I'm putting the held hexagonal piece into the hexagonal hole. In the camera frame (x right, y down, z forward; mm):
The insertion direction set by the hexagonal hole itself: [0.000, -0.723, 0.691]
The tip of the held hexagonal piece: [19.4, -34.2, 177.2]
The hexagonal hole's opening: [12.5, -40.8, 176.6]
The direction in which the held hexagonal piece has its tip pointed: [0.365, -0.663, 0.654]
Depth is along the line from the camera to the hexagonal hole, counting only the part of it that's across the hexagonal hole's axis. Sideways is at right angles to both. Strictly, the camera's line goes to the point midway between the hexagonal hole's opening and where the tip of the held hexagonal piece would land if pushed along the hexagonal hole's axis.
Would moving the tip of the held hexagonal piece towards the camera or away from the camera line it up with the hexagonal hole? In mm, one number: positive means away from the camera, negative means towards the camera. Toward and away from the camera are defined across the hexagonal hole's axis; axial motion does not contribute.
-6.0
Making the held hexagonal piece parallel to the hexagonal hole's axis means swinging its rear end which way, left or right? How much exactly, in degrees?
right, 21 degrees
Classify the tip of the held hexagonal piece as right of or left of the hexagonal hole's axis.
right
